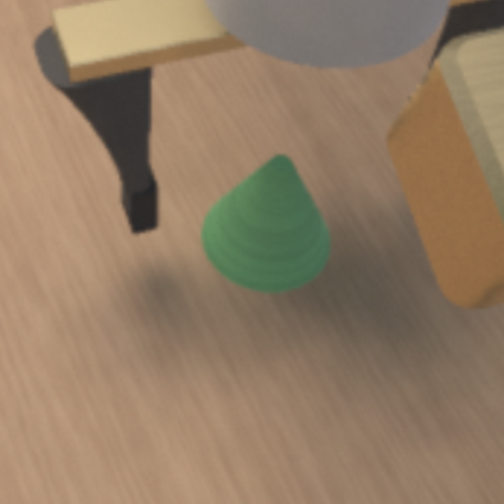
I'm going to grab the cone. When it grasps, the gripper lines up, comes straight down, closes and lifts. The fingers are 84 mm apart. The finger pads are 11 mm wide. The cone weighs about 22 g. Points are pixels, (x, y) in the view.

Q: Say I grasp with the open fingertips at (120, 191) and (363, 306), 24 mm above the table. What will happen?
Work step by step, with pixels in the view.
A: Way in: clear.
Between the pads: nothing. They close 8 mm to the side of it.
Answer: The fingers miss it, and close on air.
